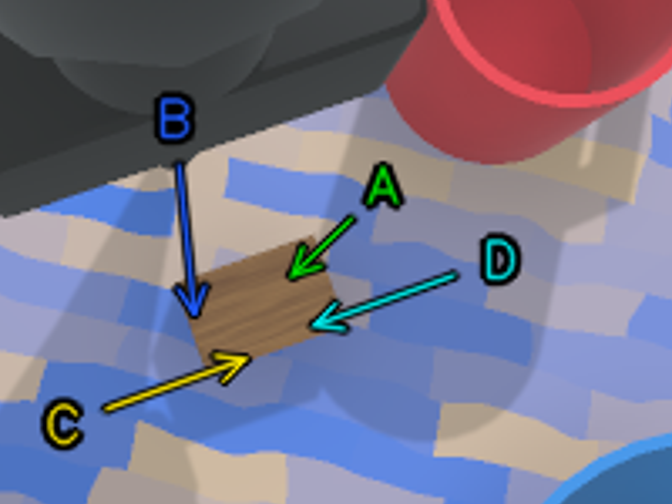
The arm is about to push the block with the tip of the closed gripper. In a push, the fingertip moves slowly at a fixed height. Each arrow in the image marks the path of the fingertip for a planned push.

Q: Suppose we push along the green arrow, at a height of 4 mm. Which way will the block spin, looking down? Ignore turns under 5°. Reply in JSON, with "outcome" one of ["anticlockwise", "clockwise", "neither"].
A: {"outcome": "neither"}
